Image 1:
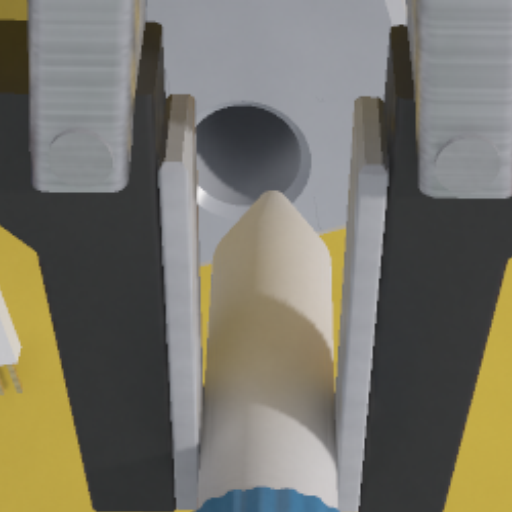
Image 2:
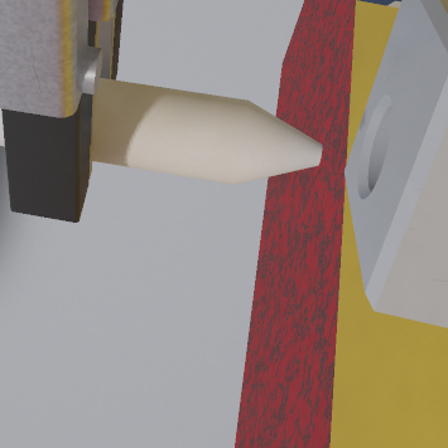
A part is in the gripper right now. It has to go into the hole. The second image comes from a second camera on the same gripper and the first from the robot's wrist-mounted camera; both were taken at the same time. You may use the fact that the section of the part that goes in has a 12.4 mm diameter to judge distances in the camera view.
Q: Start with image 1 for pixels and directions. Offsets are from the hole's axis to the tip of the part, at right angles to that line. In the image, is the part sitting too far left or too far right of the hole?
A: Right
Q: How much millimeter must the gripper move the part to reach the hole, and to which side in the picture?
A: 4 mm to the left
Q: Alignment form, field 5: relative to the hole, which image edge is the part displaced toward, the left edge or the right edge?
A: Right edge
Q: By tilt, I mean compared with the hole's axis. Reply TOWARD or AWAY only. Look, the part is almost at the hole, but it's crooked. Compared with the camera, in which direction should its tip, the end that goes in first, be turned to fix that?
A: AWAY
